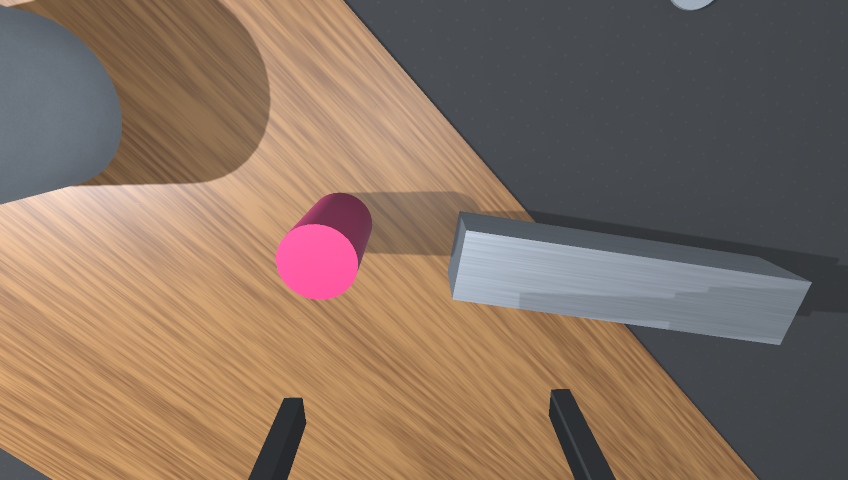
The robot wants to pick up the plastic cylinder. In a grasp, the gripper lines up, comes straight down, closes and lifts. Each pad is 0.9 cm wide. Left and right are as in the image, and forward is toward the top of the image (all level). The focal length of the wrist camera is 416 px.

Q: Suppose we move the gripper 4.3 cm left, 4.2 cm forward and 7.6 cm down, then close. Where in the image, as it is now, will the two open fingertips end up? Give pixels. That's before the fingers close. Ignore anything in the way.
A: [240, 204] and [405, 199]

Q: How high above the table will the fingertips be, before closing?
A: 2.9 cm

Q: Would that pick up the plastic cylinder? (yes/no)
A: no
